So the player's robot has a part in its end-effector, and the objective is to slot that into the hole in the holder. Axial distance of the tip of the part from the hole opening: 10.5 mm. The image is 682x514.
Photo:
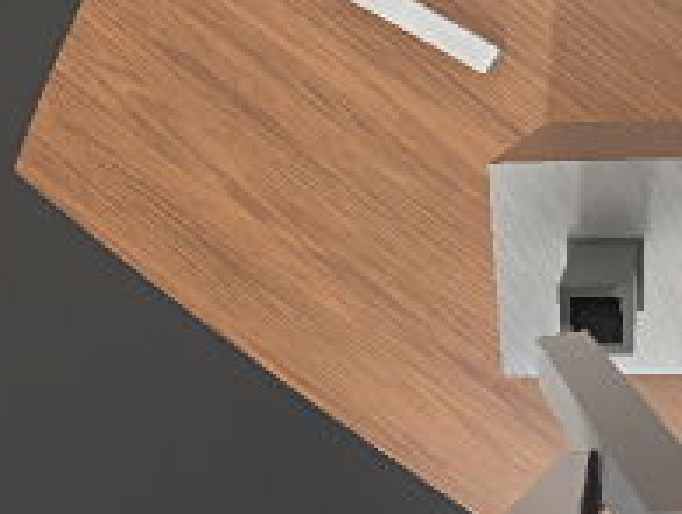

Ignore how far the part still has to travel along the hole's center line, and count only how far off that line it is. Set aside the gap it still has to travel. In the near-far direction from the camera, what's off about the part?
It's too far from the camera.
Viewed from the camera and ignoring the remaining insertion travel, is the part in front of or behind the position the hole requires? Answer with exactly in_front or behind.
behind
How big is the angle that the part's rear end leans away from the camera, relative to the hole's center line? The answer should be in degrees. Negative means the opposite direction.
-6
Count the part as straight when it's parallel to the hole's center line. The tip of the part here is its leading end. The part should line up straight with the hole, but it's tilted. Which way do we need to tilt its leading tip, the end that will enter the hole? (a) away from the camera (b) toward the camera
b
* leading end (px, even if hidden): (561, 357)
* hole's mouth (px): (596, 320)
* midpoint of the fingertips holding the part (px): (655, 470)
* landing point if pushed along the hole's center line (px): (566, 340)
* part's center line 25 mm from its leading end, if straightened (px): (548, 404)
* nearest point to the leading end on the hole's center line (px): (593, 336)
